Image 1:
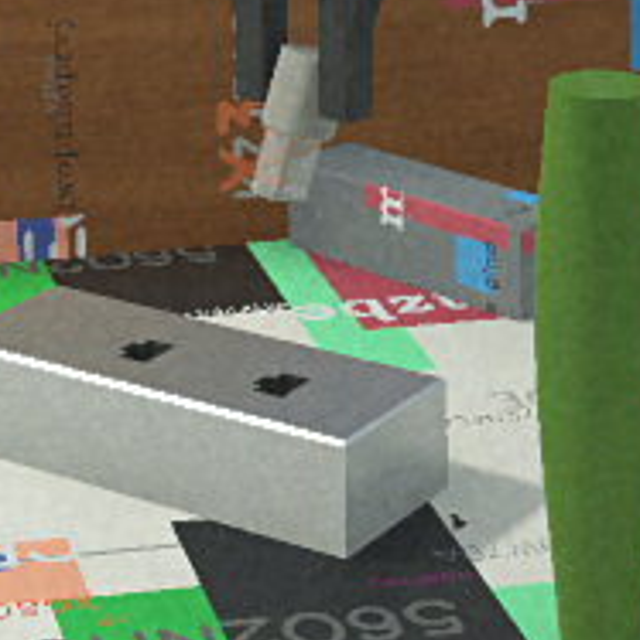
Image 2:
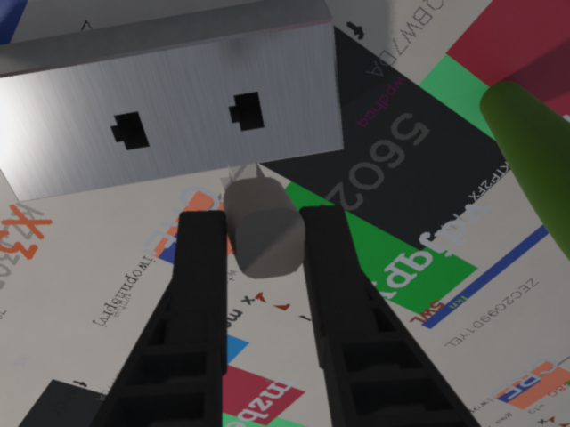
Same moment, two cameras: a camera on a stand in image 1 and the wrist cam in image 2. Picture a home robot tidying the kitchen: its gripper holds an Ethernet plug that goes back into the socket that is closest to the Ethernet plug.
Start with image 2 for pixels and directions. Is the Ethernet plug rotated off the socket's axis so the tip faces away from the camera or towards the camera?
away

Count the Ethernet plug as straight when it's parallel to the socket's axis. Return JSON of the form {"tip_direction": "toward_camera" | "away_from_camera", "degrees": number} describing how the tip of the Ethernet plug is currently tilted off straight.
{"tip_direction": "away_from_camera", "degrees": 15}

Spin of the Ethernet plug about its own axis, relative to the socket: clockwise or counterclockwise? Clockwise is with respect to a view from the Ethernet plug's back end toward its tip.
clockwise

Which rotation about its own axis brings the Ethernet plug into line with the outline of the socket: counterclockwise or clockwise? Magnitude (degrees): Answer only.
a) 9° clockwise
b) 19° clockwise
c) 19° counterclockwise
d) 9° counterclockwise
d

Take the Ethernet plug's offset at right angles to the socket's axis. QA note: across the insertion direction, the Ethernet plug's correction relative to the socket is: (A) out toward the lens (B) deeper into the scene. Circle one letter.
B

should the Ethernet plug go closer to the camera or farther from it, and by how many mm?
farther from the camera, 2.7 mm

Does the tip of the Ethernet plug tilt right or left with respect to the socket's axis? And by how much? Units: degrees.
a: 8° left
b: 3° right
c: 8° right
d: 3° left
a

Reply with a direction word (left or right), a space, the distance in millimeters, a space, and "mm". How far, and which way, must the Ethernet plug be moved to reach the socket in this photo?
right 2.8 mm

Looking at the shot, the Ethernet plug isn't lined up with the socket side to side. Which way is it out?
Left

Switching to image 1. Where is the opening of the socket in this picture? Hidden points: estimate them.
(282, 385)

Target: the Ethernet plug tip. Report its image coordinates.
(277, 196)

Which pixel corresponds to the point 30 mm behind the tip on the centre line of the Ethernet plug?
(314, 65)

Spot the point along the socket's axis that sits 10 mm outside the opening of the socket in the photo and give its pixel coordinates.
(281, 341)

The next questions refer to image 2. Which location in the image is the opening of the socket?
(249, 111)

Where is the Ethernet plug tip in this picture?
(243, 185)

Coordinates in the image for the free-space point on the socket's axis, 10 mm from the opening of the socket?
(250, 128)

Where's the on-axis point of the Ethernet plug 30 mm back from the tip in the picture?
(268, 238)

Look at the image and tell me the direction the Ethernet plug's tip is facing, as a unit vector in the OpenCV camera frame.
[-0.23, -0.38, 0.90]

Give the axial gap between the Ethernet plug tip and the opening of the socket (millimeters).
41.6 mm

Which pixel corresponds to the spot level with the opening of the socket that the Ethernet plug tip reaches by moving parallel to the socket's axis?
(239, 104)

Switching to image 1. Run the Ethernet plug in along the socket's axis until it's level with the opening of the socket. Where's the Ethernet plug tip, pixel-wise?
(280, 378)
